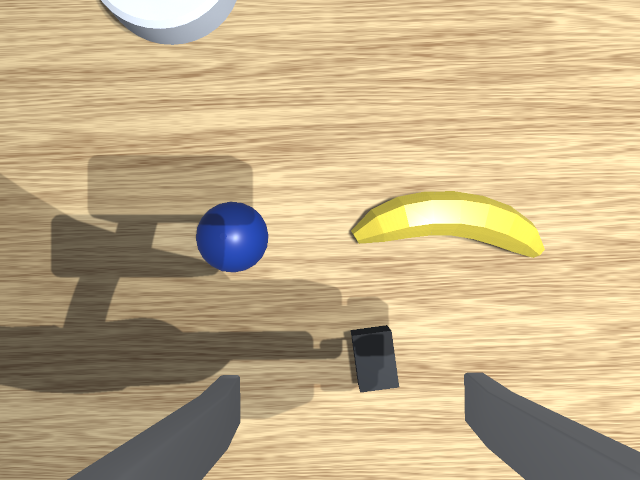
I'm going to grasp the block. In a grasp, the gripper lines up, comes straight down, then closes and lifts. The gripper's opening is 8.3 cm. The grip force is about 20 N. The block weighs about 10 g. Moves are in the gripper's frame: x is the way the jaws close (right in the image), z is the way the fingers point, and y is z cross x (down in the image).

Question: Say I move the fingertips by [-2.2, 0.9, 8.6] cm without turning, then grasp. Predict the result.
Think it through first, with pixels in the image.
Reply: Open fingertips: [237, 353] and [372, 351]
Their height above the table: 0.8 cm
Way in: a finger hits the block at [386, 339].
Answer: A finger hits the block on the way in.
